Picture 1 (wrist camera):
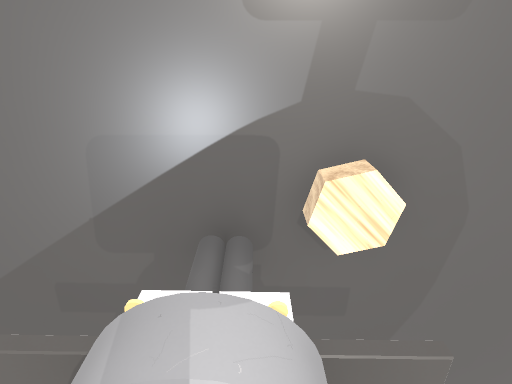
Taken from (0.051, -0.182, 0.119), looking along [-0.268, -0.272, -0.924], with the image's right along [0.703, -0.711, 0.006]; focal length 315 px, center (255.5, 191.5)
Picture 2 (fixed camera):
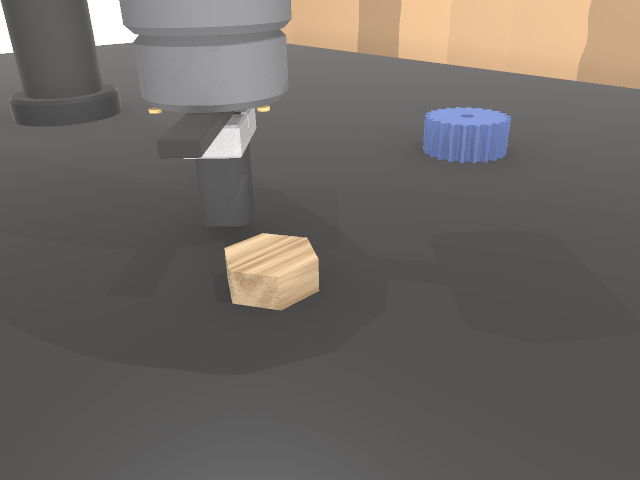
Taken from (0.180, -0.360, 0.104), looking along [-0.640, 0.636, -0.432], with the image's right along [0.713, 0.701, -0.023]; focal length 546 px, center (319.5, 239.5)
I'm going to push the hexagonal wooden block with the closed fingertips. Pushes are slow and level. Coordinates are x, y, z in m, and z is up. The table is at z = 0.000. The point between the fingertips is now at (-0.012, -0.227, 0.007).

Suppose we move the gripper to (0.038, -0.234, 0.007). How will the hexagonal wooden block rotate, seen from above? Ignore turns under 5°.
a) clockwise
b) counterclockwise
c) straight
a
